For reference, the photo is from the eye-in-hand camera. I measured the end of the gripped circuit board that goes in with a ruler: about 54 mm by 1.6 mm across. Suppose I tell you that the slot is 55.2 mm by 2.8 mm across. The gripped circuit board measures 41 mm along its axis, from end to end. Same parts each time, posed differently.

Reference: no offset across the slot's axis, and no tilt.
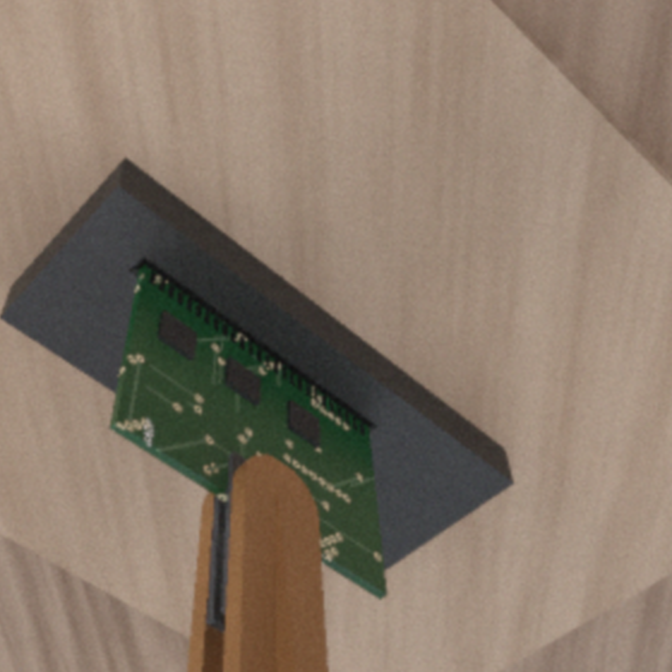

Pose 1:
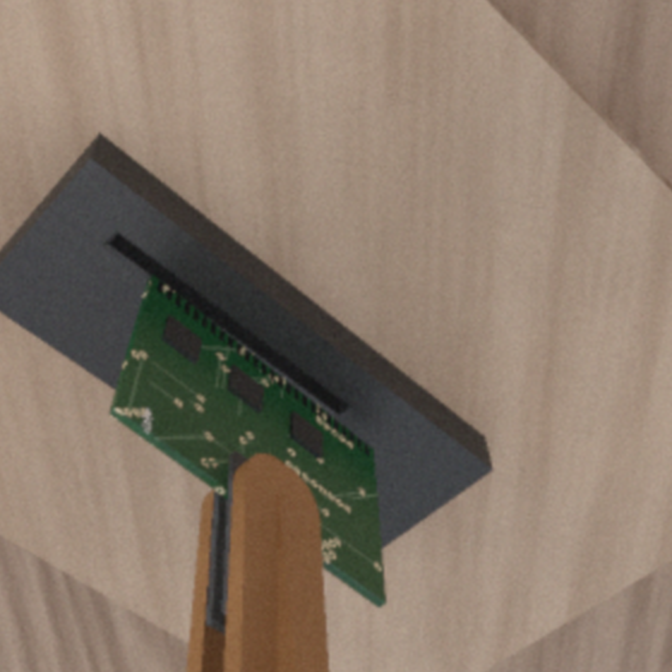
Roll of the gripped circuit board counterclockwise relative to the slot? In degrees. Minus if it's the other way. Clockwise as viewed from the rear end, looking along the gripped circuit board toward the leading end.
0
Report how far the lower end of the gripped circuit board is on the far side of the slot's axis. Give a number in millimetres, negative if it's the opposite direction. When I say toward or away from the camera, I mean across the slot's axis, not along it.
6.4
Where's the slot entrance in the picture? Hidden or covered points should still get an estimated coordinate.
[235, 332]

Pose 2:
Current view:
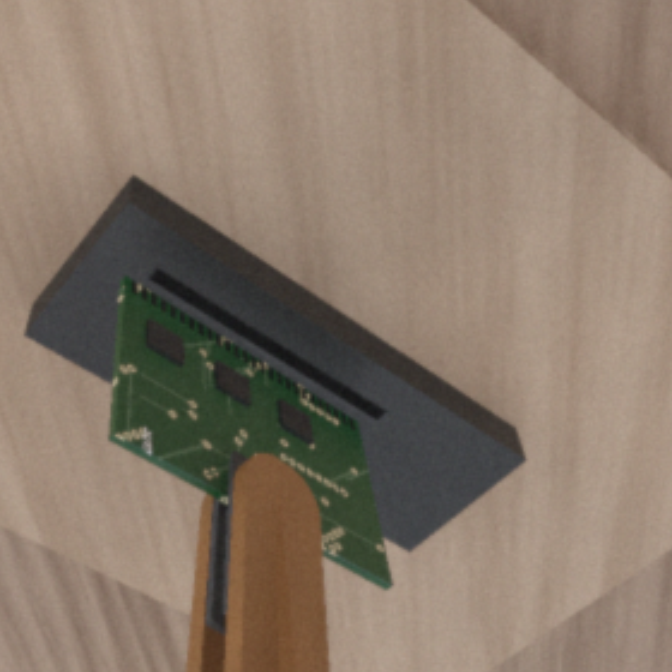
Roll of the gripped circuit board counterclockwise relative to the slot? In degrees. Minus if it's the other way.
-2
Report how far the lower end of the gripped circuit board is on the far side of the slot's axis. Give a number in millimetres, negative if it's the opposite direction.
-4.8
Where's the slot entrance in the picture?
[273, 351]

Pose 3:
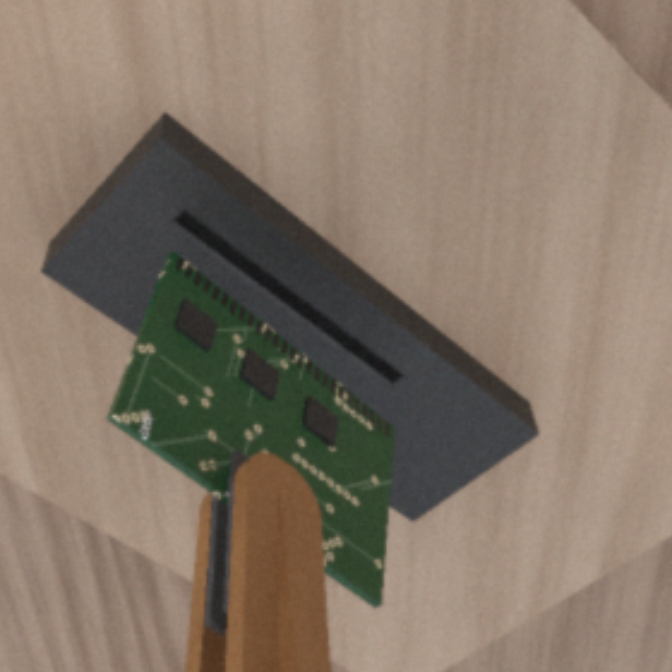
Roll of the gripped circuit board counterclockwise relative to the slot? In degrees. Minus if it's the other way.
0
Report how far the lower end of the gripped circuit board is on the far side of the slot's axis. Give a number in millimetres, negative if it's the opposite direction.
1.9
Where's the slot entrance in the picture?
[295, 305]

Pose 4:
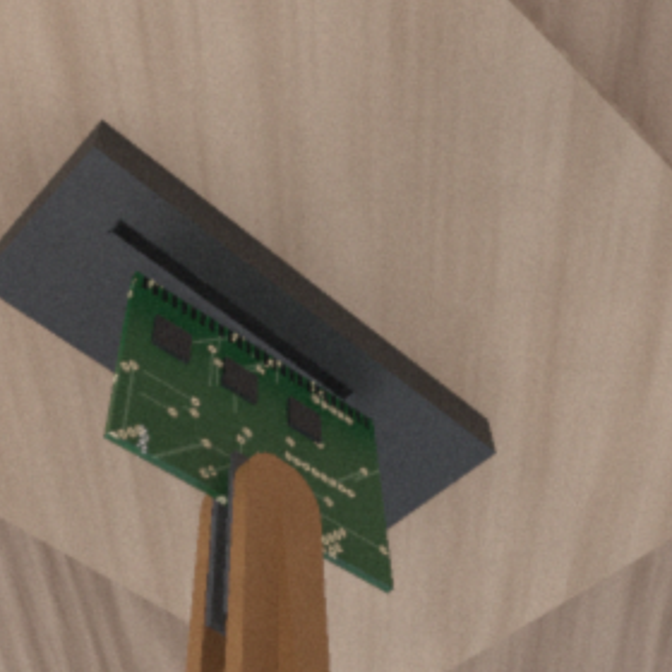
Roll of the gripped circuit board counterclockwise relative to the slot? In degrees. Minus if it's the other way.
3
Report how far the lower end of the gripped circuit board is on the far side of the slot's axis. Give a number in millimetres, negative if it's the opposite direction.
4.9
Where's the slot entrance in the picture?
[239, 318]

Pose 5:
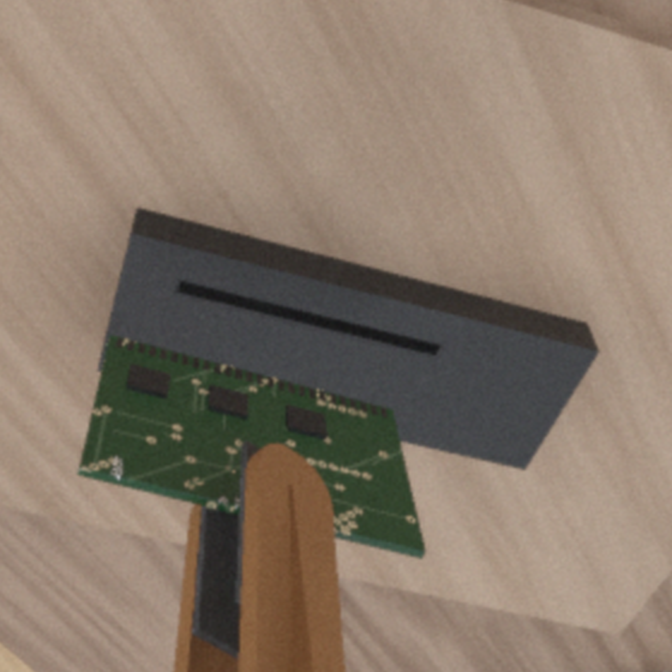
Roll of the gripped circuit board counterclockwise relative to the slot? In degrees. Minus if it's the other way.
-1
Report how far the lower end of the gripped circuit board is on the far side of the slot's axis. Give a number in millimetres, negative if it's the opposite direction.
-4.2
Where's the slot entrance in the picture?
[311, 321]

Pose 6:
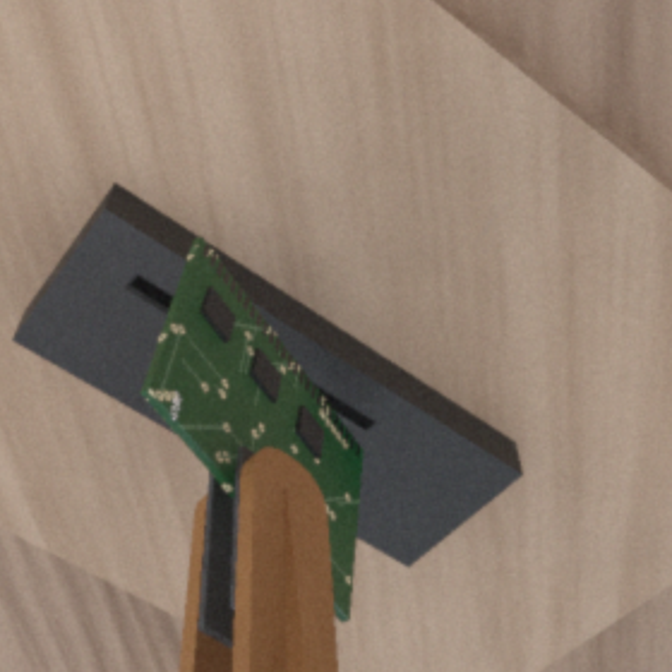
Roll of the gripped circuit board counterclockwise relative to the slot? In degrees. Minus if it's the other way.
-21
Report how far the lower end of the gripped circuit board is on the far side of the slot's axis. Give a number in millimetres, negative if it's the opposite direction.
-6.9
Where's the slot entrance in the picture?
[257, 359]

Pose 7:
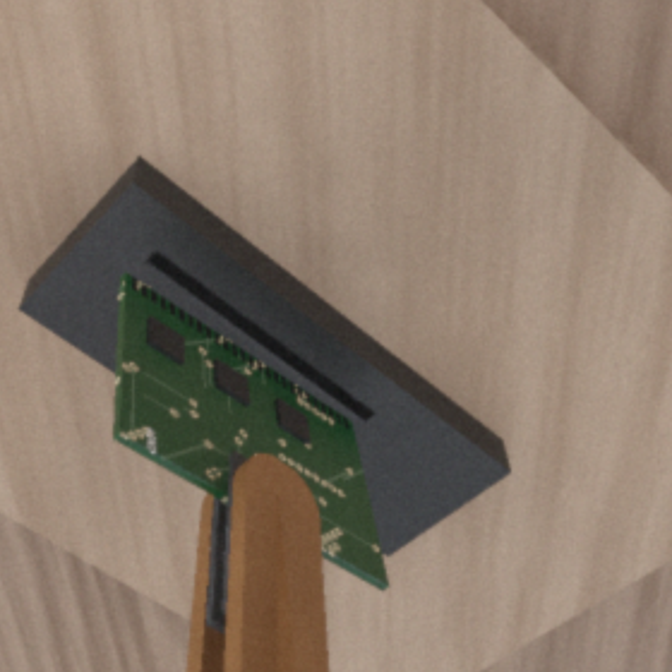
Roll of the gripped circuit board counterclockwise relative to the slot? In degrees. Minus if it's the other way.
0
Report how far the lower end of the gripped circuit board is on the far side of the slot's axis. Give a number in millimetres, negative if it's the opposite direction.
-3.5
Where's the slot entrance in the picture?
[267, 344]
